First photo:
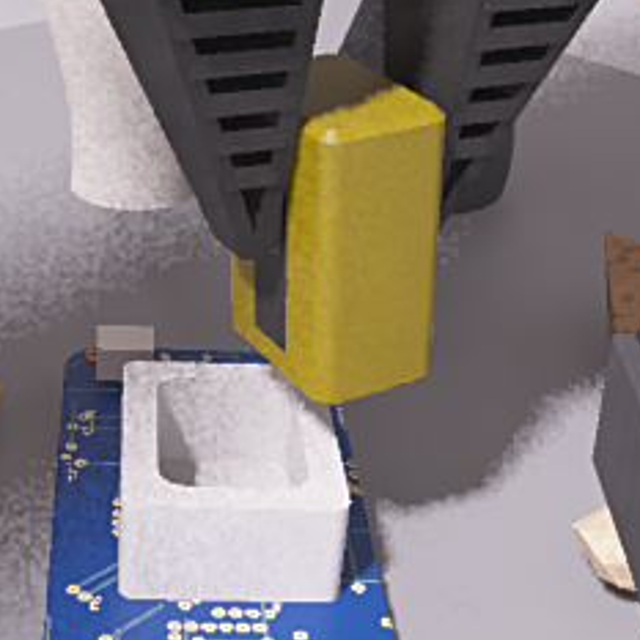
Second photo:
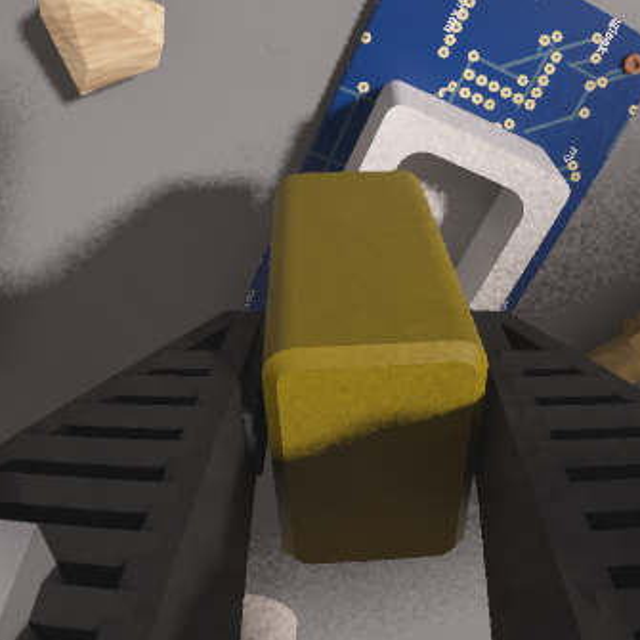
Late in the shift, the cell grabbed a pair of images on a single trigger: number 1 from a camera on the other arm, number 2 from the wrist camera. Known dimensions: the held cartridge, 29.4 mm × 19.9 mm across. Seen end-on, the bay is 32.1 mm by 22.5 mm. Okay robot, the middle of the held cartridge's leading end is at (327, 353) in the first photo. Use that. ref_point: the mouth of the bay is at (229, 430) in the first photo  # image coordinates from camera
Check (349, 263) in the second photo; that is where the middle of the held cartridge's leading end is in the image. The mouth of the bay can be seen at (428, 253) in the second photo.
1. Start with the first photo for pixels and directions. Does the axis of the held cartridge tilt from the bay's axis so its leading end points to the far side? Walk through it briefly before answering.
Leading end at (327, 353)
30 mm back along its center line: (331, 170)
If it were straight, that would be at (347, 169)
The difference has a component of 2.1 px to the near side
At about 2.6 px/mm, that's 2.1 / 2.6 = 0.8 mm
Its tail end leans asin(0.8 / 30) = 2° that way, so its leading end points to the far side
Final answer: Yes
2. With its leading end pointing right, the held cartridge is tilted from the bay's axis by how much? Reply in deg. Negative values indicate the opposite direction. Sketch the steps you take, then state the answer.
Leading end at (327, 353)
30 mm back along its center line: (331, 170)
If it were straight, that would be at (347, 169)
The difference has a component of 15.1 px left
At about 7.06 px/mm, that's 15.1 / 7.06 = 2.1 mm
Its tail end leans asin(2.1 / 30) = 4° that way, so its leading end points right
Final answer: +4
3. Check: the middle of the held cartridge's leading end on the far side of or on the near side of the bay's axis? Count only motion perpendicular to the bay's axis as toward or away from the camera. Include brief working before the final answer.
The first photo: leading end at (327, 353), bay at (229, 430)
The second photo: leading end at (349, 263), bay at (428, 253)
Let g be the gap along the axis, d the offset away from the first photo's camera, and s the offset to the right in the first photo
s ≈ 13.9 mm
In the first photo it looks 12.8 mm out along the axis: 0.85 g + 0.52 d - 0.02 s = 12.8
In the second photo it looks -11.4 mm across the axis (right is positive): -0.68 d - 0.73 s = -11.4
Solving: g = 14.3 mm, d = 1.8 mm
Final answer: Far side
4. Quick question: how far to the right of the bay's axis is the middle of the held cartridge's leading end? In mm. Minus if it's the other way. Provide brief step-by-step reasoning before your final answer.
Leading end at (327, 353), bay at (229, 430)
Gap along the axis ≈ 14.1 mm
Pushed straight in, it lands at (319, 432)
Its miss has a component of 89.6 px right
Scale that way ≈ 6.44 px/mm
Offset = 89.6 / 6.44 = 13.9 mm
Final answer: +13.9
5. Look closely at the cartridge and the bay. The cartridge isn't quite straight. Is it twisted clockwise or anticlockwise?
anticlockwise
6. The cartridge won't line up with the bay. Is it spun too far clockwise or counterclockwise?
It's spun 24° too far counterclockwise.
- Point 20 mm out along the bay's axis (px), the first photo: (237, 316)
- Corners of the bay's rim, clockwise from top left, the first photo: (155, 377), (292, 380), (312, 489), (158, 486)
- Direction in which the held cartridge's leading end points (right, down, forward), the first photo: [0.02, 0.87, 0.49]
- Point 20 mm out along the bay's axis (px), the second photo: (439, 318)
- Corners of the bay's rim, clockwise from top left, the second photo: (409, 143), (533, 199), (443, 348), (328, 305)
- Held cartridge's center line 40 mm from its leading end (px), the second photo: (374, 461)
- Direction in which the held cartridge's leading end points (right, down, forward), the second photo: [-0.08, -0.54, 0.83]
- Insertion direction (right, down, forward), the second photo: [-0.01, -0.53, 0.85]
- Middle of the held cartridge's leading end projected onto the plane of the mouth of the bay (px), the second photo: (350, 222)
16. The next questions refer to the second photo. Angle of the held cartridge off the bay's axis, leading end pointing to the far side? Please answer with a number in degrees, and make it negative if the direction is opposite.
-1
